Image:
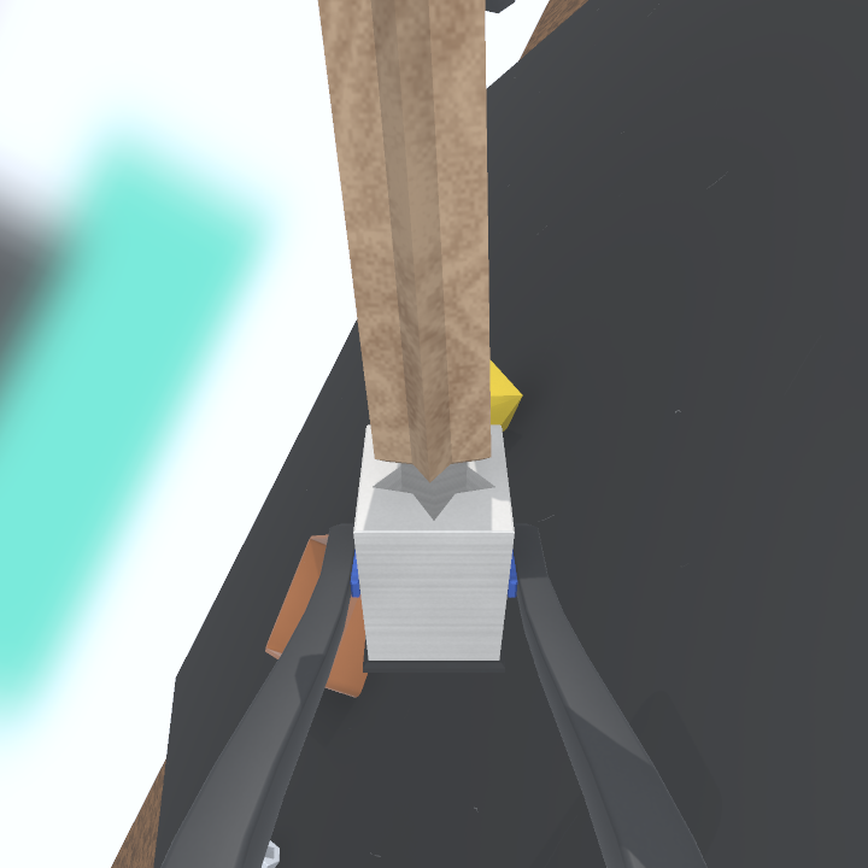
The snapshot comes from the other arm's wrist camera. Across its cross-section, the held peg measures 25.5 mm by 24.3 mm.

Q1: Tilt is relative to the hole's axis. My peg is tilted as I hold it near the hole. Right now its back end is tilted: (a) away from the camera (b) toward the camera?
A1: a
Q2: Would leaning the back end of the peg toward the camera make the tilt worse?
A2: No
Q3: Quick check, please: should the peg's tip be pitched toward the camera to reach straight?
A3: No
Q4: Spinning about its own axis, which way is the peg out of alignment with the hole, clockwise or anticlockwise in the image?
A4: It's out clockwise.
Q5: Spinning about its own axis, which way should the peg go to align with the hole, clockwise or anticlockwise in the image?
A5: It should go anticlockwise.
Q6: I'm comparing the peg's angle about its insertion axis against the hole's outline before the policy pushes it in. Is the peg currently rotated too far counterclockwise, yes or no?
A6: No.
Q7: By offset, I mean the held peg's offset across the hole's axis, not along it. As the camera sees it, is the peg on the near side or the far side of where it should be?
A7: the far side
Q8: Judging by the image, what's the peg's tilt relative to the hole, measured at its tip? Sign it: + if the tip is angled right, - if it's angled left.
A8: 3°
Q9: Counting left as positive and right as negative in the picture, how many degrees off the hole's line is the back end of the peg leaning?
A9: 3°
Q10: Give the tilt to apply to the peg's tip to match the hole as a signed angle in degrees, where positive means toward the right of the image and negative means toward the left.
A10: -3°
